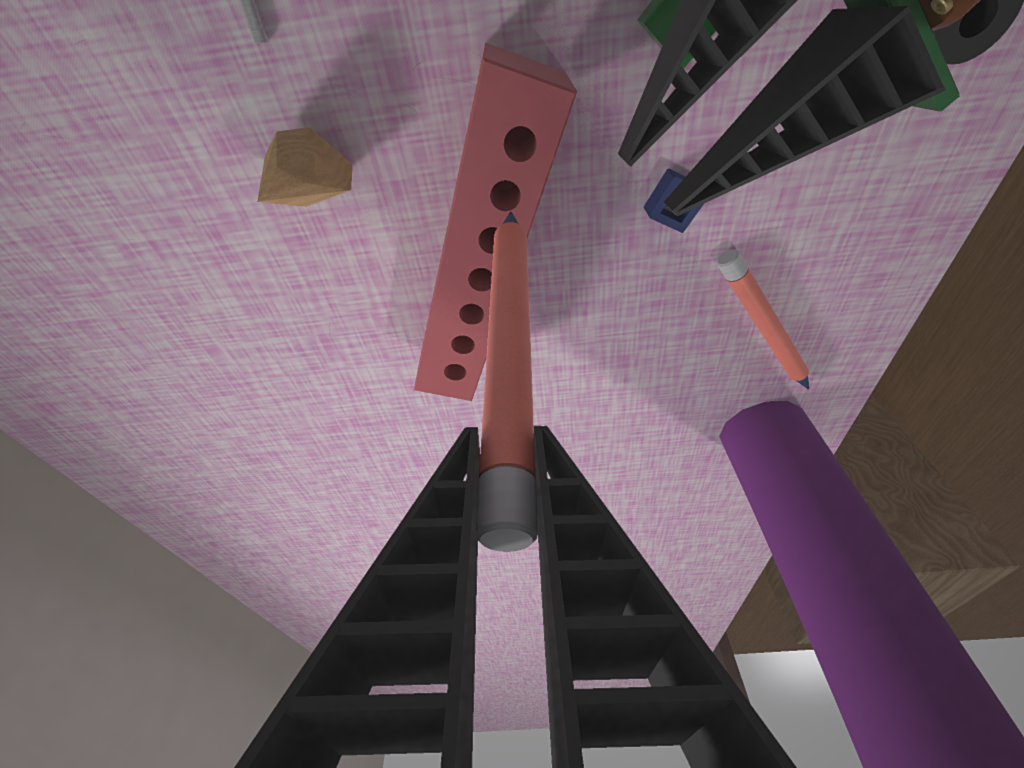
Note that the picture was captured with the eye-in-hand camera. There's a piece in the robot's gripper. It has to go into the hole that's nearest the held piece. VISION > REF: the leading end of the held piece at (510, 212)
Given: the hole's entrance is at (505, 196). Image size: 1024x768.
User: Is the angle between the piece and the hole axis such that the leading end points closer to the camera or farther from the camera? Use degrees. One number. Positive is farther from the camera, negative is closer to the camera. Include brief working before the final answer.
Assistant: If it were straight, the piece would be seen about 22° from end-on
It's seen about 25° from end-on
Its rear end leans 25 - 22 = 3° farther from the camera, so its leading end points closer to the camera
Final answer: -3
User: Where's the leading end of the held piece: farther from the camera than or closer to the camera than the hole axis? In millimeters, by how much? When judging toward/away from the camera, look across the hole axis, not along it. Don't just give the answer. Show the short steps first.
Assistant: Leading end at (510, 212), hole at (505, 196)
Gap along the axis ≈ 8.8 mm
Pushed straight in, it lands at (510, 204)
Its miss has a component of 8.4 px farther from the camera
Scale that way ≈ 2.42 px/mm
Offset = 8.4 / 2.42 = 3.5 mm
Final answer: 3.5 mm farther
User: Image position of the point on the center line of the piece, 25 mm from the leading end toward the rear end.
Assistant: (510, 244)
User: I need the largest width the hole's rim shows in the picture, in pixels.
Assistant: 31
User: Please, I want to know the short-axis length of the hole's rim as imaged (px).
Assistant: 30
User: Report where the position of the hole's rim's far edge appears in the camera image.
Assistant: (506, 211)
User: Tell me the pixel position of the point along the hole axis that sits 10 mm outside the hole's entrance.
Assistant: (505, 205)
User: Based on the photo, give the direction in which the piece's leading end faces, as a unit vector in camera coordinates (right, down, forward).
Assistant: [0.00, -0.73, 0.69]
